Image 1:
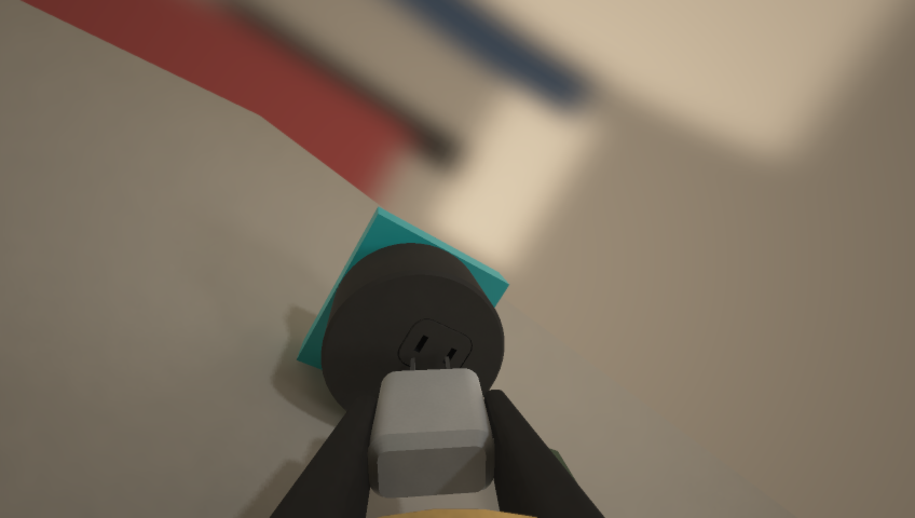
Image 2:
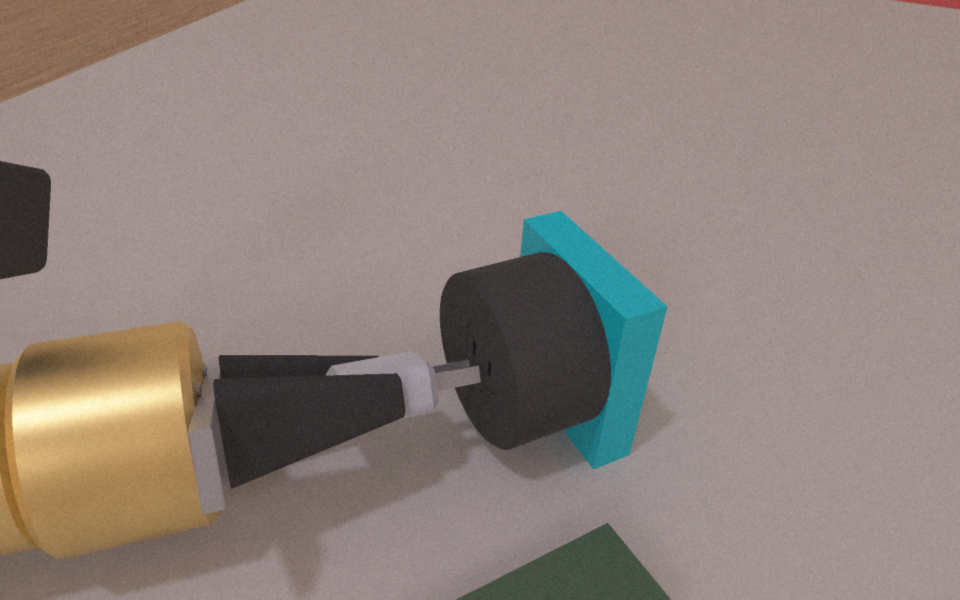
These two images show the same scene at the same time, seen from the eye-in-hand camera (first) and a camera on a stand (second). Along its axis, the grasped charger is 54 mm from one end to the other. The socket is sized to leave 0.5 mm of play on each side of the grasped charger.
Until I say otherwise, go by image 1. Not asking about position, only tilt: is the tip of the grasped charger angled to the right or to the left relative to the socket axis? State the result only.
right
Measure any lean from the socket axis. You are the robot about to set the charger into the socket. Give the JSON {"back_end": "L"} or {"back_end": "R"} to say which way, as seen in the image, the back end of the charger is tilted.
{"back_end": "L"}
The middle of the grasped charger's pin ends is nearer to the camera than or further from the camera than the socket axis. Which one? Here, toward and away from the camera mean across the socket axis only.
further
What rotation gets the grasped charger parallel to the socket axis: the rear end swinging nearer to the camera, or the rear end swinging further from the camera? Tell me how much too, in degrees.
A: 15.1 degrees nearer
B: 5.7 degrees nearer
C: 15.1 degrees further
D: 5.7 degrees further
D
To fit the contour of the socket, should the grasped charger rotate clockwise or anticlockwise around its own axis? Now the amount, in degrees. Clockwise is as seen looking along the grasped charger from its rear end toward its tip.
clockwise, 31.2 degrees
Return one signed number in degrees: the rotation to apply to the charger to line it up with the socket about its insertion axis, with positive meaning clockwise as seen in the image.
31.2
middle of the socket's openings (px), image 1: (435, 350)
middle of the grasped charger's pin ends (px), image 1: (430, 364)
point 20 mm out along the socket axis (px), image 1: (444, 381)
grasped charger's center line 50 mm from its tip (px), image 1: (432, 461)
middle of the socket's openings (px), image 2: (481, 358)
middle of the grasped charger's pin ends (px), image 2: (474, 370)
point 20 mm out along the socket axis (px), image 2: (432, 373)
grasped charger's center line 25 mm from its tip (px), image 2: (410, 382)
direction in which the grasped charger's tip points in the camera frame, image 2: [0.94, -0.15, 0.29]
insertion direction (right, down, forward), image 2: [0.89, -0.24, 0.39]
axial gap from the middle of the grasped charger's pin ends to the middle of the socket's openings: 3 mm
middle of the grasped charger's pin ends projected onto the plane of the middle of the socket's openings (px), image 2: (481, 368)
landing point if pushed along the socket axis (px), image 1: (429, 360)
